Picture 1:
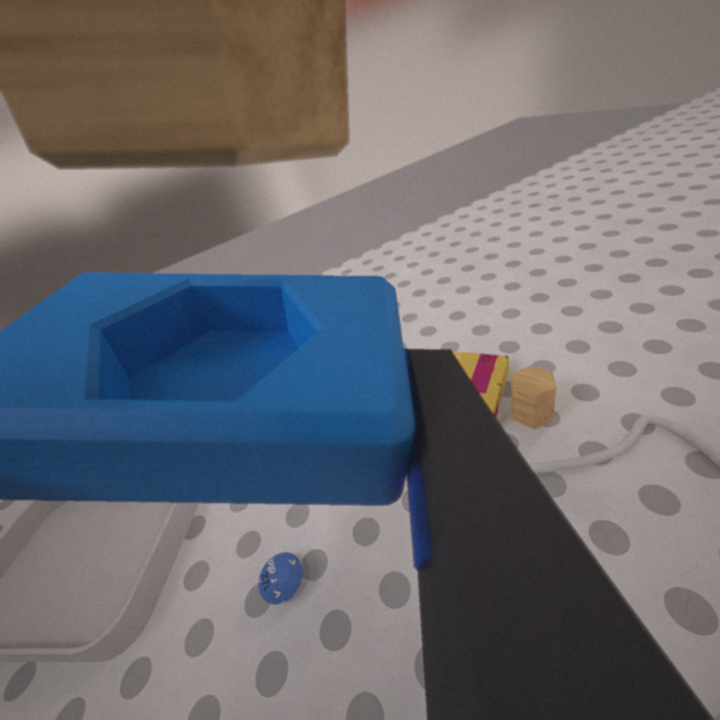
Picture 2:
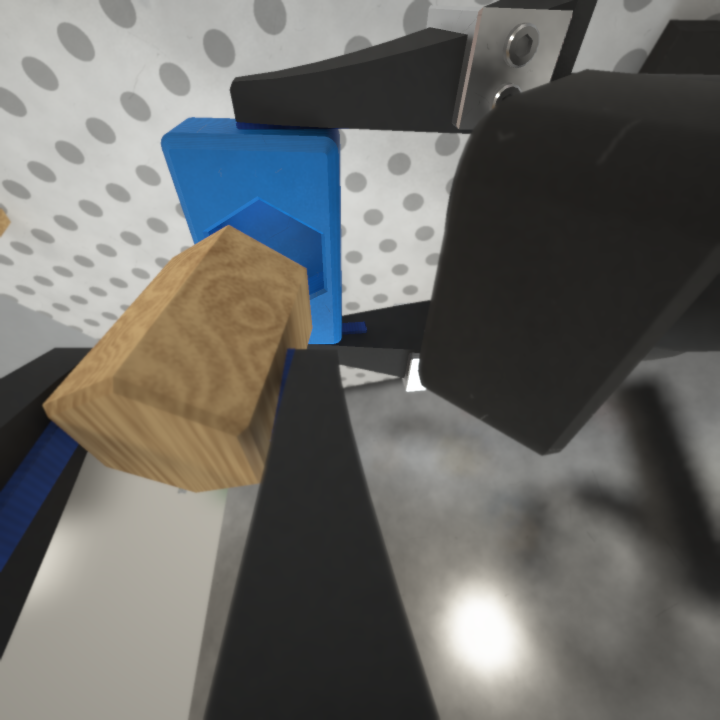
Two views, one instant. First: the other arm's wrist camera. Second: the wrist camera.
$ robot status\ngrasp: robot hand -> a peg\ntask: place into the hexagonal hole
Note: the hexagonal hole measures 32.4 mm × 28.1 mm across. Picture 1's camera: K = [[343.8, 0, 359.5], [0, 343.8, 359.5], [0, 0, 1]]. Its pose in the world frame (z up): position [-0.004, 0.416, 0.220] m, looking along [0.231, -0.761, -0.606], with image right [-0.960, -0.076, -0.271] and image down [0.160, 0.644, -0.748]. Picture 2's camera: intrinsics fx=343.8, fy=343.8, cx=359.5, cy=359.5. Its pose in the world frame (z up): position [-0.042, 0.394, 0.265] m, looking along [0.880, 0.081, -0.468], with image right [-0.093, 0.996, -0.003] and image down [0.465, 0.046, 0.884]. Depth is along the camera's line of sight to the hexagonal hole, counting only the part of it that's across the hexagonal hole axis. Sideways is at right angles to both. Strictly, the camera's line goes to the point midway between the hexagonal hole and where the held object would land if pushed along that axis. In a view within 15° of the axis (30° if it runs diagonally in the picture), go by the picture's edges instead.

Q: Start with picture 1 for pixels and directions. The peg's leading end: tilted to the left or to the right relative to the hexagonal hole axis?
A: Left

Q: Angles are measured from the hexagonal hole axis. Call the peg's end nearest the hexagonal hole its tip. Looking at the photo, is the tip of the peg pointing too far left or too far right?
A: It's pointing too far left.

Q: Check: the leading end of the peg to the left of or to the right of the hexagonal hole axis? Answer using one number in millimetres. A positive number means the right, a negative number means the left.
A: 5

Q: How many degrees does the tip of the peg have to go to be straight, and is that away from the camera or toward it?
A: 7°, away from the camera

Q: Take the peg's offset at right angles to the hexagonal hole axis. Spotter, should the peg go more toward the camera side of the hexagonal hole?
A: No

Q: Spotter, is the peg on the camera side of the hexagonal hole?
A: Yes

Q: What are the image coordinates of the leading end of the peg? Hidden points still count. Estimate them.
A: x=207, y=158

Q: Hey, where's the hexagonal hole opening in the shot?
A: x=207, y=325

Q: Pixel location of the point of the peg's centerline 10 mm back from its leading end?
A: x=177, y=29

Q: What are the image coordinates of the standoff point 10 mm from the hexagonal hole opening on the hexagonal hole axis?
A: x=185, y=261

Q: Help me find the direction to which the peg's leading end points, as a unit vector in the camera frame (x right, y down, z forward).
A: [0.02, 0.84, 0.55]

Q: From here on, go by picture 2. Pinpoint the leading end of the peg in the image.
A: x=249, y=291

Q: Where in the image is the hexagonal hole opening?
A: x=269, y=263

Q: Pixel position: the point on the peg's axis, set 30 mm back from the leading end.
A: x=185, y=411

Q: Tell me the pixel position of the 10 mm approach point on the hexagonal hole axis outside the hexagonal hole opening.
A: x=262, y=285

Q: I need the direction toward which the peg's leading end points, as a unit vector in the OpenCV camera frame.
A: [0.10, -0.73, 0.67]

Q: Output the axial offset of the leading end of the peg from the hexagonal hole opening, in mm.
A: 22 mm

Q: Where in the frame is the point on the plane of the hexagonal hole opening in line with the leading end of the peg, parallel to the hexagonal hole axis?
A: x=266, y=242

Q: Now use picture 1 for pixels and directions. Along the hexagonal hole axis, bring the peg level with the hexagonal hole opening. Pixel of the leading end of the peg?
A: x=248, y=327
